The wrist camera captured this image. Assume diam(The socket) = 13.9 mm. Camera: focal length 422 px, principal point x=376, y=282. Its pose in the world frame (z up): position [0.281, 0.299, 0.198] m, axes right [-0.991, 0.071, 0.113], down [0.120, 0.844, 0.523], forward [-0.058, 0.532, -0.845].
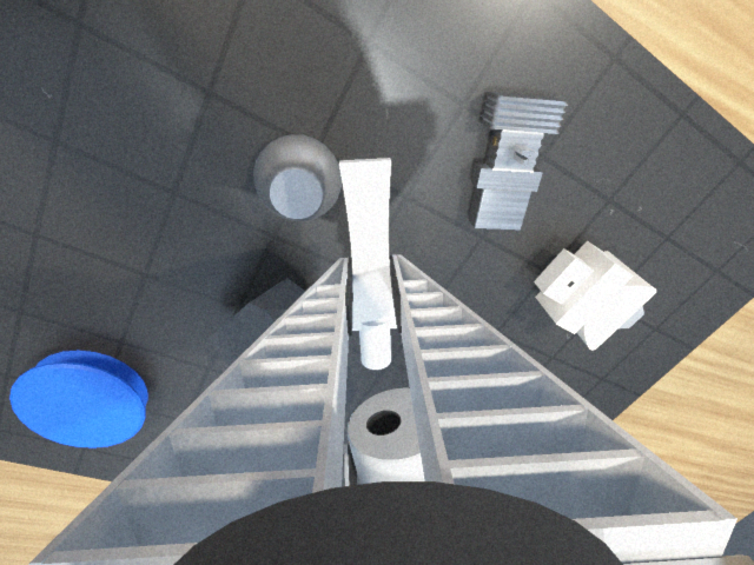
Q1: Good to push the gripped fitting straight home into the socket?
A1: Not yet. Tilt the gripped fitting's back end 8 deg left, pivoting on its tip. Move the gripped fitting 2.6 mm left and 2.3 mm toward the camera. Then guide it straight in.

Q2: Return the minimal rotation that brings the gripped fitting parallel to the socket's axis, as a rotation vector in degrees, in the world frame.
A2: [1, -1, 8]

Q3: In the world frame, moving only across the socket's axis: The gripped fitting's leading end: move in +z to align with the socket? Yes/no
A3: yes

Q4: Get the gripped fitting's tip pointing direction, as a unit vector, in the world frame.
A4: [0.04, 0.99, 0.15]

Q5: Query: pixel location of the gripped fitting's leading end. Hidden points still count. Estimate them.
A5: x=376, y=361

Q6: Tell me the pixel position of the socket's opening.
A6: x=383, y=422

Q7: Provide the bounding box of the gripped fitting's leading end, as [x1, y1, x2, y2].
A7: [362, 353, 390, 369]

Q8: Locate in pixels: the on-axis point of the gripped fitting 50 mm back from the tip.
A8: x=369, y=244

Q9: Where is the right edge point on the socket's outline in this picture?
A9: x=399, y=418

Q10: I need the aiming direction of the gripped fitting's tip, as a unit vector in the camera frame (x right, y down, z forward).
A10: [0.05, 0.92, 0.40]

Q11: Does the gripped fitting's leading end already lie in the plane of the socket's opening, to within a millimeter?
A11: no

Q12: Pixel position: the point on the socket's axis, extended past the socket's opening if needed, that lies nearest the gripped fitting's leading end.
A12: x=370, y=365

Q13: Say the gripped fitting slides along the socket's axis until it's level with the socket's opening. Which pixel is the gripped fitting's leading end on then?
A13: x=388, y=417

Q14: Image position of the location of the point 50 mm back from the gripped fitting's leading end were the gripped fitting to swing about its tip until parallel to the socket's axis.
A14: x=351, y=246
